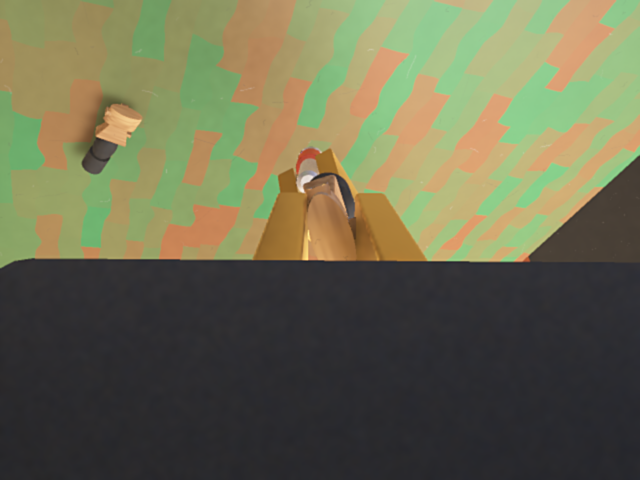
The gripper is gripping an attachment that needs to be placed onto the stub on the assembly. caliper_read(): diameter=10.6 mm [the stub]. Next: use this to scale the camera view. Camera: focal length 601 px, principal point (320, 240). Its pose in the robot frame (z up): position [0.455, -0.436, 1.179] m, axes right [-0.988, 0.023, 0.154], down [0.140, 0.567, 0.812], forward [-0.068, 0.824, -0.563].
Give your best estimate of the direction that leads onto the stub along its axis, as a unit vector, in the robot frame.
[-0.10, 0.66, -0.74]
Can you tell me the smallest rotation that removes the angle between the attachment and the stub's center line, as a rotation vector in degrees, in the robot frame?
[0, 0, 0]
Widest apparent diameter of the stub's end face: 16 px
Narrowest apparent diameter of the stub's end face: 15 px
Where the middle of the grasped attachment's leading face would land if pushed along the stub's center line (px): (326, 183)
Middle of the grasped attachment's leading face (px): (327, 195)
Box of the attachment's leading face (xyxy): [304, 172, 350, 217]
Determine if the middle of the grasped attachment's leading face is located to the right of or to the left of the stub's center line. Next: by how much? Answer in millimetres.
Right, 8 mm
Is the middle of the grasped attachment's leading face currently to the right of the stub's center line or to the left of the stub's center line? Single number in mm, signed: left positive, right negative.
-8
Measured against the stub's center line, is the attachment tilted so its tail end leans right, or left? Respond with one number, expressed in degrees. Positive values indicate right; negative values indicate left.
0
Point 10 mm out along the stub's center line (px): (308, 186)
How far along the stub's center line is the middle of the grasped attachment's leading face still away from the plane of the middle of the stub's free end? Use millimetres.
Can't tell exactly when looking along the axis: probably 12 to 39 mm. A look from the side would settle it.
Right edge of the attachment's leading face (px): (350, 195)
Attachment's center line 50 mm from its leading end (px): (330, 222)
